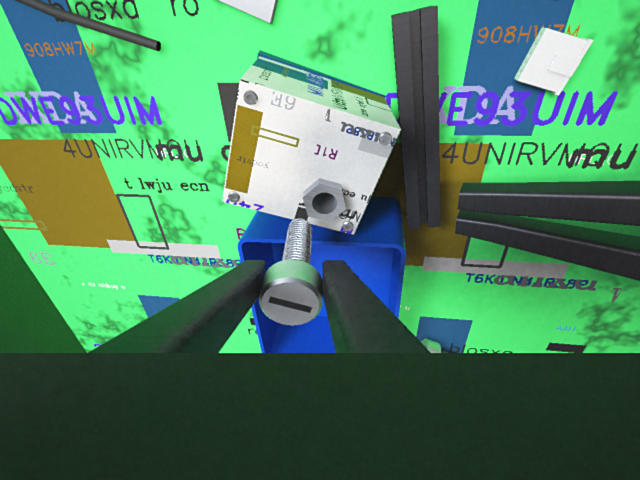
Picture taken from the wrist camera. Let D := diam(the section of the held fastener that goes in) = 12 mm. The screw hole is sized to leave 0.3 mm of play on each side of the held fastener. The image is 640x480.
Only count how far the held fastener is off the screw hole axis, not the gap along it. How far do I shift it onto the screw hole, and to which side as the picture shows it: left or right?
11.4 mm to the right
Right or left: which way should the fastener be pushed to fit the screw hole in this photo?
It should be pushed to the right.
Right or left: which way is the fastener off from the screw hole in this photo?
It's off to the left.
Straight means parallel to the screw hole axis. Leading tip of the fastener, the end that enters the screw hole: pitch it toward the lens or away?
Toward the lens
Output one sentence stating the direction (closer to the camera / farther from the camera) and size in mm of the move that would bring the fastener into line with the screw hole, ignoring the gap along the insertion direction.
Move it 9.4 mm closer to the camera.
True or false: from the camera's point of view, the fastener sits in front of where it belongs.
False
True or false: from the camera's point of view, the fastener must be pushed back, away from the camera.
False
